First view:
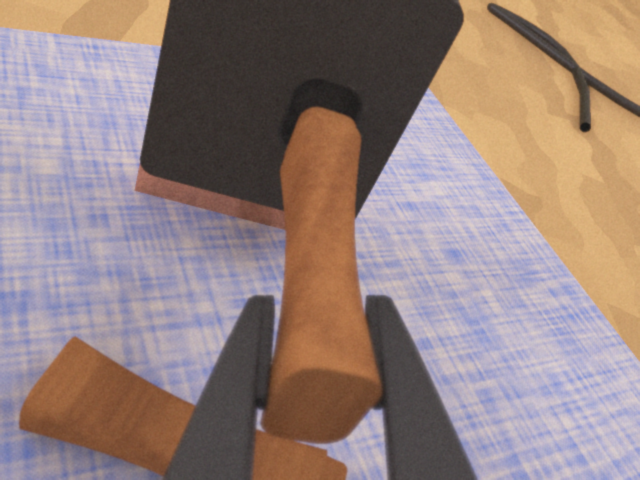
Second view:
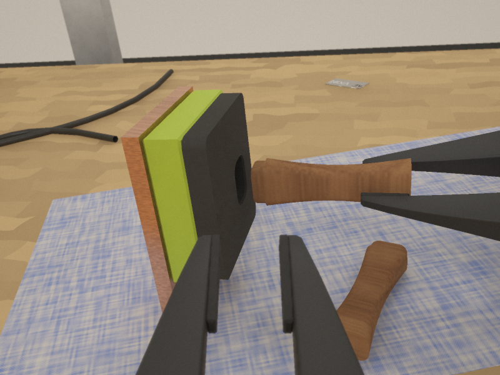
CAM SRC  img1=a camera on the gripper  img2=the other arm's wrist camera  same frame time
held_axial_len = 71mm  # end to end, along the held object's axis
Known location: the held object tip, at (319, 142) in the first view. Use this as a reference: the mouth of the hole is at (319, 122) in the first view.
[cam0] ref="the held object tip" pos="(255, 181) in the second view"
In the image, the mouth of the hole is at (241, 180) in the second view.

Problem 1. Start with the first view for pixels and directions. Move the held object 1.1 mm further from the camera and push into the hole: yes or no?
No. That move goes the wrong way. Shift the held object 1.1 mm nearer to the camera. Then slide it straight in.

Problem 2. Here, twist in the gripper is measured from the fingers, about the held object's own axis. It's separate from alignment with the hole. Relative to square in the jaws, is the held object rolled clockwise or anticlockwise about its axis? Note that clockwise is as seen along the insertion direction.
clockwise
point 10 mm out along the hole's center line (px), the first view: (319, 146)
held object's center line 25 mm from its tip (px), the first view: (319, 211)
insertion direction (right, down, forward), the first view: [0.00, -0.70, 0.71]
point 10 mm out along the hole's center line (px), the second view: (261, 180)
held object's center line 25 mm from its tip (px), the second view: (307, 182)
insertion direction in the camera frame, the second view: [-0.97, -0.02, 0.25]
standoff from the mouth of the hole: 6.9 mm
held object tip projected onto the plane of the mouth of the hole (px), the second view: (241, 181)
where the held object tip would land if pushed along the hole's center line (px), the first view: (319, 125)

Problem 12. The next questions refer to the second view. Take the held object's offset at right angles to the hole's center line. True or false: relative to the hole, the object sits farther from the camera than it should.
True

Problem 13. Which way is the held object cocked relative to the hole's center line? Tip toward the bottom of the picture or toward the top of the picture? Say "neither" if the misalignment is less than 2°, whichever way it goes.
neither

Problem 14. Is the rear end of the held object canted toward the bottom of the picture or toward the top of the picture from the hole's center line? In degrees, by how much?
0°
